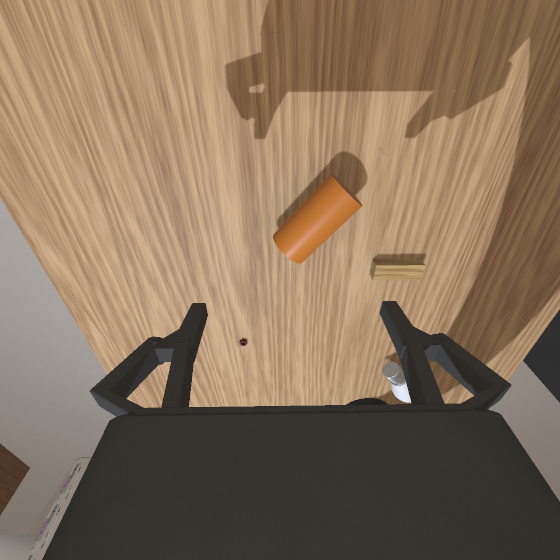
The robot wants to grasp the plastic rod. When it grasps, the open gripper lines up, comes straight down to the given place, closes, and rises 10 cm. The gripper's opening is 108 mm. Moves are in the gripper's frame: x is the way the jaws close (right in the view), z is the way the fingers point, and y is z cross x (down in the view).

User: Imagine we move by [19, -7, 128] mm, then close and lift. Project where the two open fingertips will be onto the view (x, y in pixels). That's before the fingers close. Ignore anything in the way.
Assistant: [251, 216] and [362, 215]

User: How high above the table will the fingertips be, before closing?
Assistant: 19 mm

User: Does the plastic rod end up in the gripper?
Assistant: Yes
